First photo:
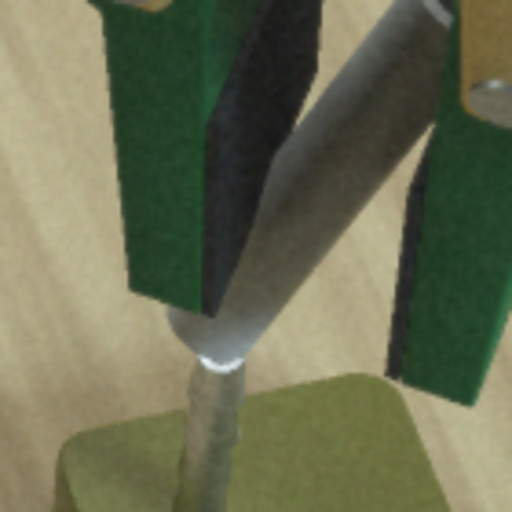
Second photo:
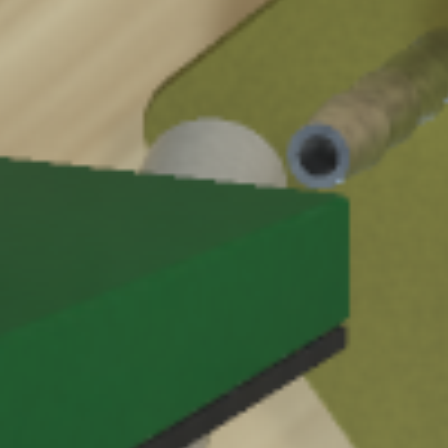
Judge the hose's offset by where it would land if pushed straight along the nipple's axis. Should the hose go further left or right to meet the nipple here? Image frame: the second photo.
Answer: right

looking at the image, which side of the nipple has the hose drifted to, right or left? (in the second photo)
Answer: left

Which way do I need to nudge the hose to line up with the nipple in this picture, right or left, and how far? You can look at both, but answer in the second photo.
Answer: Right, 3.1 mm

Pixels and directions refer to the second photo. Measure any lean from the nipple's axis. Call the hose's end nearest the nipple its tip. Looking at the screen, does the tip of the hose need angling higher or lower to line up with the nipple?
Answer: Lower

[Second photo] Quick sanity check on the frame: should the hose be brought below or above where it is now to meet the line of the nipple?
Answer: Below

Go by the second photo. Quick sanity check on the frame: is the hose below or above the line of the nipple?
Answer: Above

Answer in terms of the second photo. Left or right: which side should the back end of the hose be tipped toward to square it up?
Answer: Left
